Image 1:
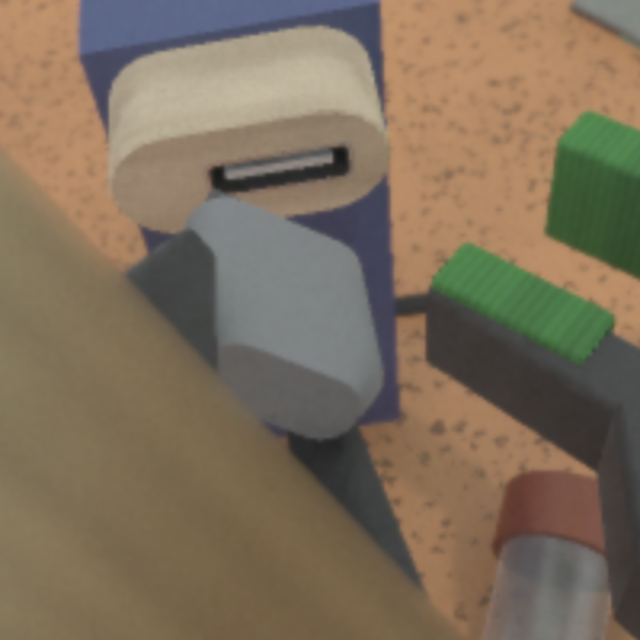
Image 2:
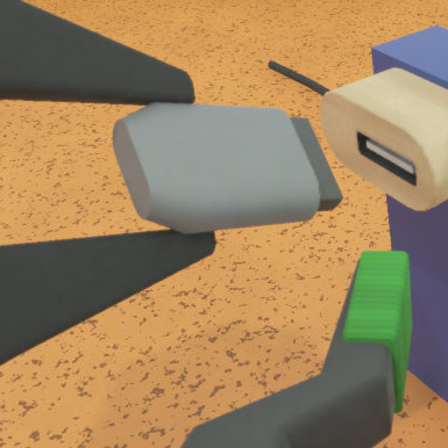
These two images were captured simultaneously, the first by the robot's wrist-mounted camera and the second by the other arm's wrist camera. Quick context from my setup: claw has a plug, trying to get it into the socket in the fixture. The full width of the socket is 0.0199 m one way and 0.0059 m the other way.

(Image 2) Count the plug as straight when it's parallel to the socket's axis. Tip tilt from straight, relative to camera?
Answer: 11.9° away from the camera.
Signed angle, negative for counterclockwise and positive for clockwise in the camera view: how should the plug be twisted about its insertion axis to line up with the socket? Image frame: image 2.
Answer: -34.6°
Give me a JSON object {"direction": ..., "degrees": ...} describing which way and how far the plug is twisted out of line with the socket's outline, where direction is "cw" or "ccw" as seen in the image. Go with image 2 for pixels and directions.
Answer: {"direction": "cw", "degrees": 34.6}
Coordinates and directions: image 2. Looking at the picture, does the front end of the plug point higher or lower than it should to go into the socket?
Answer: lower
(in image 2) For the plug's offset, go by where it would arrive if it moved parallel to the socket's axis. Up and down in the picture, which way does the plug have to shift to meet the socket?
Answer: Down
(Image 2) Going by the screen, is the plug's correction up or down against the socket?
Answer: The correction is down on the screen.
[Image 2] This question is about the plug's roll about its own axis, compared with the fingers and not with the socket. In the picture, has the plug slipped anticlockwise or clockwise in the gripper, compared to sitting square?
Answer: anticlockwise
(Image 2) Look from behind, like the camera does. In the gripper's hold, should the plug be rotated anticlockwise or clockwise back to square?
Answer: It should be rotated clockwise by 27.8 degrees.
